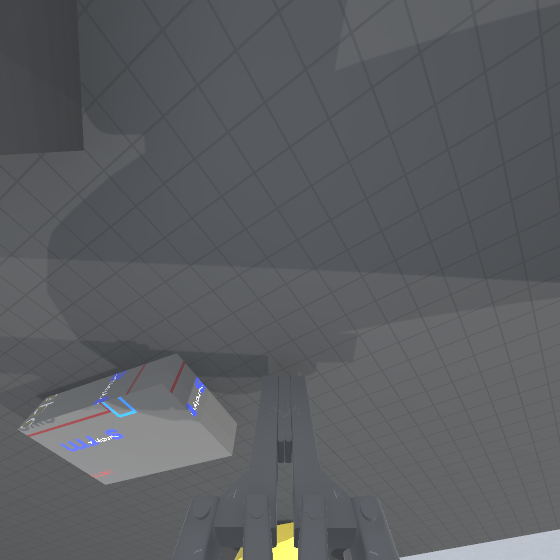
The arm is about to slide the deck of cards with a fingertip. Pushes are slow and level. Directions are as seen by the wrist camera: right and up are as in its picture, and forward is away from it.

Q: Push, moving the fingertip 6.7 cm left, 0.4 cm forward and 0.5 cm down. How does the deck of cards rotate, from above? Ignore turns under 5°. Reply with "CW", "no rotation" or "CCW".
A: CCW

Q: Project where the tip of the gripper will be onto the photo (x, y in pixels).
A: [139, 395]

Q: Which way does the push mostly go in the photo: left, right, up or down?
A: left

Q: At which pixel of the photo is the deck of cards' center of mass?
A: [137, 426]
